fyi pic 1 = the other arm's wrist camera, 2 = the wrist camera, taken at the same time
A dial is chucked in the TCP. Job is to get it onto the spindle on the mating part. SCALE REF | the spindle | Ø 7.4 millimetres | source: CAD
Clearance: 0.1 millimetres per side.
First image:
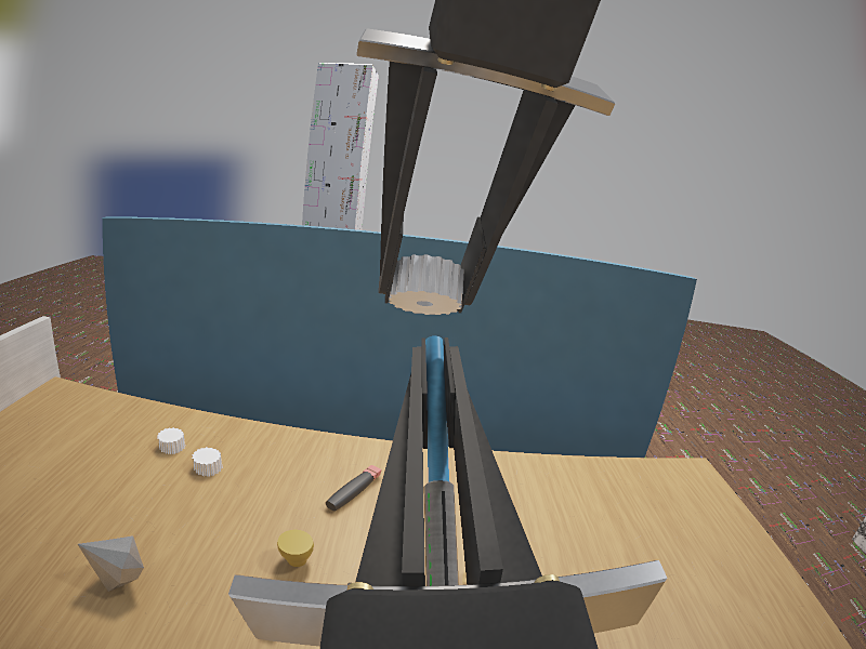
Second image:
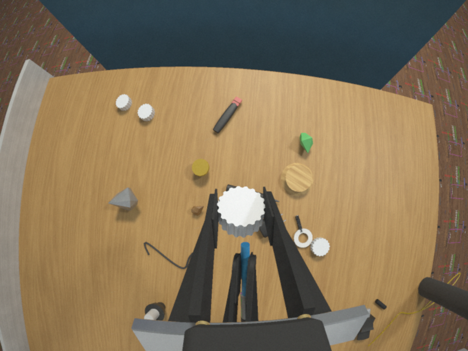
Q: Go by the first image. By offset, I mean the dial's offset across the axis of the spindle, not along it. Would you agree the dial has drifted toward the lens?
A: No

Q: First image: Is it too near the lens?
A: No

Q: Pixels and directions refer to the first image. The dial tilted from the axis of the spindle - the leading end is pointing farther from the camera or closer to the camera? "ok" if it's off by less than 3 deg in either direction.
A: farther

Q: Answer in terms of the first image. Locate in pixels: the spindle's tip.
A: (434, 341)

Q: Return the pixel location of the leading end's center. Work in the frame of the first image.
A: (424, 303)

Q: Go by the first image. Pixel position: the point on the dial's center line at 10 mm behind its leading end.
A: (426, 283)

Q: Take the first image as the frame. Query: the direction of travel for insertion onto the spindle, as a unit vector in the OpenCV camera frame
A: [0.03, 0.76, -0.65]

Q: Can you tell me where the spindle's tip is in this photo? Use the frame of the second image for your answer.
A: (245, 244)

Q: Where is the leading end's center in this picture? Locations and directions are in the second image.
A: (240, 217)

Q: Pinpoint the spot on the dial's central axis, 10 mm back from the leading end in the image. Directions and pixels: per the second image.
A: (241, 210)

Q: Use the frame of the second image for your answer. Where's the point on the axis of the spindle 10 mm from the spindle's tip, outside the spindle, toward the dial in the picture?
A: (245, 234)

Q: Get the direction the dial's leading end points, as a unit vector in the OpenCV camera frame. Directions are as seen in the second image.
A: [0.00, 0.65, 0.76]

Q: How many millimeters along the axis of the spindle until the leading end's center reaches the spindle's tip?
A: 24.3 mm

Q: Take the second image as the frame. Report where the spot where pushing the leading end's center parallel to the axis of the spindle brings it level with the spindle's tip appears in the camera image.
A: (241, 242)

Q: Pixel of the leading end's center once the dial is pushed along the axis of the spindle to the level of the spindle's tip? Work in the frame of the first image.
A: (425, 345)
